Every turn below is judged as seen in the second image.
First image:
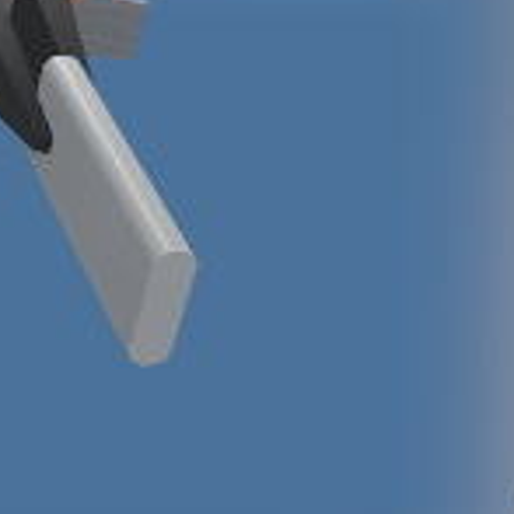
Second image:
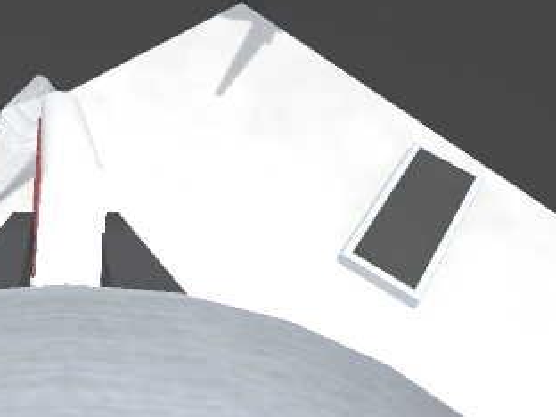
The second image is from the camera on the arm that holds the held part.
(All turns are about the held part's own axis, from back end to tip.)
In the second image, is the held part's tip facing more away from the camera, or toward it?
away
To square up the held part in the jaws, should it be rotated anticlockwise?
yes
